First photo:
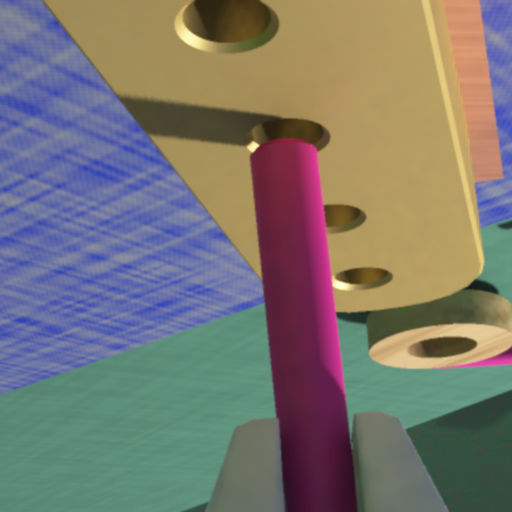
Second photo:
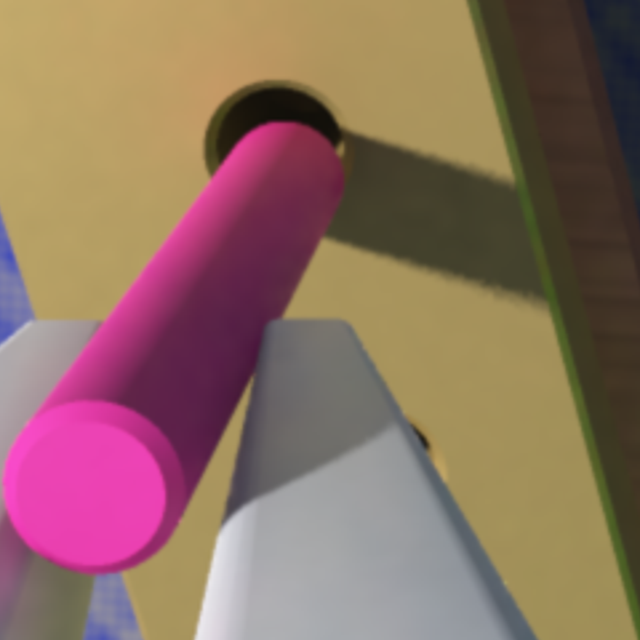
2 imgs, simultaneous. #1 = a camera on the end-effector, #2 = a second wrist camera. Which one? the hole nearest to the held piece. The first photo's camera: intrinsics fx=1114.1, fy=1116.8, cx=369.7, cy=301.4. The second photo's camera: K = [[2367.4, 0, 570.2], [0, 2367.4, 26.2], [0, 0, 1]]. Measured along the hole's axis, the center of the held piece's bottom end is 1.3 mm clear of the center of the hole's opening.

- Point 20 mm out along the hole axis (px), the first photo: (301, 363)
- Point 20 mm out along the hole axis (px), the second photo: (230, 311)
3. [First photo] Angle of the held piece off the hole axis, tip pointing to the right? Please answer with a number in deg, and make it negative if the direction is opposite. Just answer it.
-2.5
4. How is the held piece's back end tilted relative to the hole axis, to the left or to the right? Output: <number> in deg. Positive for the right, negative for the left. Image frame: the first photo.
+2.5
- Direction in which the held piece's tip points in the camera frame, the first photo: [-0.12, -0.97, 0.22]
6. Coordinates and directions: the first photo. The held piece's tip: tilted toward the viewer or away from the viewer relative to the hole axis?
Toward
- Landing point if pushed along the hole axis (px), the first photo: (281, 134)
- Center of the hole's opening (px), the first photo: (287, 139)
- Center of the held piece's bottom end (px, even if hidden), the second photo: (286, 177)
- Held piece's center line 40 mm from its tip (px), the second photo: (105, 470)
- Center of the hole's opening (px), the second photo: (278, 151)
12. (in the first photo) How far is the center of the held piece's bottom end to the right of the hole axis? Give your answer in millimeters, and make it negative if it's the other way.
-0.5
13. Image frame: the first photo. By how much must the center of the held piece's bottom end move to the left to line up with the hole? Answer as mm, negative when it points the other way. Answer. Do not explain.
-0.5
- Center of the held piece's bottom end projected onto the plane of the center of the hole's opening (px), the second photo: (289, 167)
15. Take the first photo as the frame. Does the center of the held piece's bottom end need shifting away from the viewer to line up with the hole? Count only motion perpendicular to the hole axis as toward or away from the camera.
Yes
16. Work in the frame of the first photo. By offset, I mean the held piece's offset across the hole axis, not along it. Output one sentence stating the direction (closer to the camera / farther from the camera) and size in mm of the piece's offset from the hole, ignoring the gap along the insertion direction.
The piece is 0.9 mm closer to the camera.
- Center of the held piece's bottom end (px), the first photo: (282, 148)
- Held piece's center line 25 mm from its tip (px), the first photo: (314, 444)
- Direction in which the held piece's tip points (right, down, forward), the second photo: [0.03, -0.17, 0.98]
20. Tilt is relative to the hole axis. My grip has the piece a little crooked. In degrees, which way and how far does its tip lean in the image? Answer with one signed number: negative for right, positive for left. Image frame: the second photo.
-4.4°
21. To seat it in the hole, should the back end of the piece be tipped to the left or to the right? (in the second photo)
right
